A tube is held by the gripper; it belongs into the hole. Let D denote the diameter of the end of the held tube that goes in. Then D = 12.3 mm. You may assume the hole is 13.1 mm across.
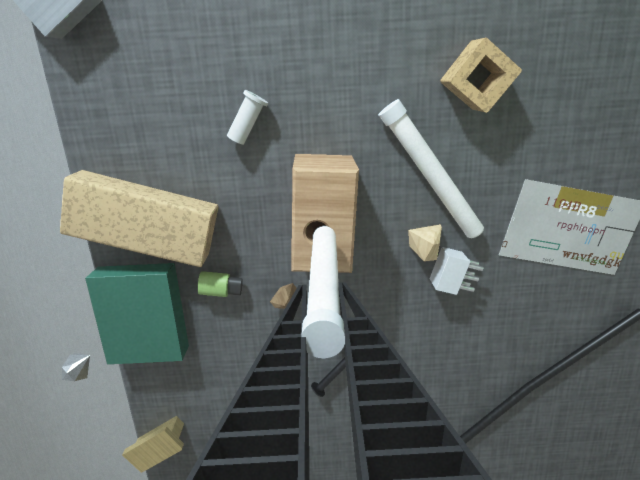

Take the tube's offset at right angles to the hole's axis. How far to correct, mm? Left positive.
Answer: 4 mm
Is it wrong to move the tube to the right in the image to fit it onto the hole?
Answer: Yes
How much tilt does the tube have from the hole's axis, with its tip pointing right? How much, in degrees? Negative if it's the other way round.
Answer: 2.0
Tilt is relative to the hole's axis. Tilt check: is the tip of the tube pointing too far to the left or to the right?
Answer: right
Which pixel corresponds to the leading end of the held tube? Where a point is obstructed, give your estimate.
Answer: [324, 236]
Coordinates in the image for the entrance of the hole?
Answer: [316, 232]
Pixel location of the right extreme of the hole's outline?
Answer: [328, 232]
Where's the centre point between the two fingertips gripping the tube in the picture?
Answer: [322, 288]
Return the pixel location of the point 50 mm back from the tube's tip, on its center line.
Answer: [324, 275]
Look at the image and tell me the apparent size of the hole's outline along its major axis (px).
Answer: 23 px
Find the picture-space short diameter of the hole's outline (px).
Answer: 22 px
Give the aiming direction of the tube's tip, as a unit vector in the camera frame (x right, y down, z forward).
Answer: [0.02, -0.35, 0.94]
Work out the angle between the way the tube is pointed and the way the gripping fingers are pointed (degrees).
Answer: 10.2 degrees
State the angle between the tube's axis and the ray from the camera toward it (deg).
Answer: 19.9 degrees
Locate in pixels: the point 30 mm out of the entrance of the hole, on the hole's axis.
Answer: [317, 252]
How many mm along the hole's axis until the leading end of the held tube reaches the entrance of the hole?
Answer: 7 mm
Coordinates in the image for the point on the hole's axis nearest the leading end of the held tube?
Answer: [317, 236]
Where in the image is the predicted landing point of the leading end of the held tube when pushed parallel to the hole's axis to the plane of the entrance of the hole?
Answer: [324, 232]
